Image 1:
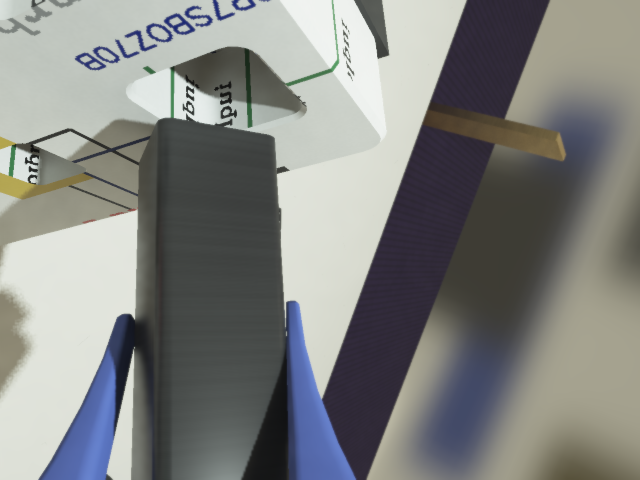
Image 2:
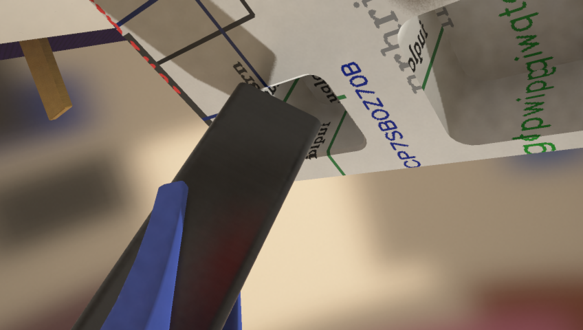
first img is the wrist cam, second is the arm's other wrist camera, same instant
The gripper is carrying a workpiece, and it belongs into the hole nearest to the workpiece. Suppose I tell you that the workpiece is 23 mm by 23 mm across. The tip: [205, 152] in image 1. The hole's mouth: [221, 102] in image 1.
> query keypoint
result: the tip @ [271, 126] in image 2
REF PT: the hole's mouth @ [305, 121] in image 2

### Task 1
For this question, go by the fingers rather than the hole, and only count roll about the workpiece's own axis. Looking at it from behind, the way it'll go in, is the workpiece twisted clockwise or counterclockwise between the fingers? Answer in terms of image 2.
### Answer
clockwise
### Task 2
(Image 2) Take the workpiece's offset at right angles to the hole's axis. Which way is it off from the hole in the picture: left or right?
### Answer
Left
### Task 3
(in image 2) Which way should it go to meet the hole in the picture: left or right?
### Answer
Right
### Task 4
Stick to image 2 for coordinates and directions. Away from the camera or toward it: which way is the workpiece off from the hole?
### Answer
toward
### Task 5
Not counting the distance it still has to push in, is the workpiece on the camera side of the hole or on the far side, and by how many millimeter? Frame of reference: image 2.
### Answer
On the camera side, 0.7 mm.
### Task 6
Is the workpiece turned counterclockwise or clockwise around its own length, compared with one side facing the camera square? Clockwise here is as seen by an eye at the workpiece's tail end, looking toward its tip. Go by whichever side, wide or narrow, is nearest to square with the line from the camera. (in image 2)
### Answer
counterclockwise
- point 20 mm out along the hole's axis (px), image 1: [223, 197]
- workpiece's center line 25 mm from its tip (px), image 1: [206, 271]
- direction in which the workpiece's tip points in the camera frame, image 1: [-0.07, -0.96, 0.28]
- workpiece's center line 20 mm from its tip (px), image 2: [238, 185]
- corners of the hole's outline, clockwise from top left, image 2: [245, 97], [317, 73], [368, 146], [297, 158]
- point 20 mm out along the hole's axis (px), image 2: [277, 176]
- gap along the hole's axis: 7.6 mm
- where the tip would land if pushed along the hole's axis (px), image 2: [283, 107]
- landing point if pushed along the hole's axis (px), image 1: [204, 119]
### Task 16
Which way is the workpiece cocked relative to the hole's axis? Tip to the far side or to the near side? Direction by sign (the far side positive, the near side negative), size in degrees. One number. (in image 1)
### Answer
0.0
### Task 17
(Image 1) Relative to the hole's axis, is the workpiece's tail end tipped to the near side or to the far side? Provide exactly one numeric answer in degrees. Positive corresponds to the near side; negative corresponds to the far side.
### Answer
0.0
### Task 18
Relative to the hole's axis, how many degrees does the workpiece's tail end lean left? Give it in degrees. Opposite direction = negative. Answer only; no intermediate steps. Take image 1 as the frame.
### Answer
0.0
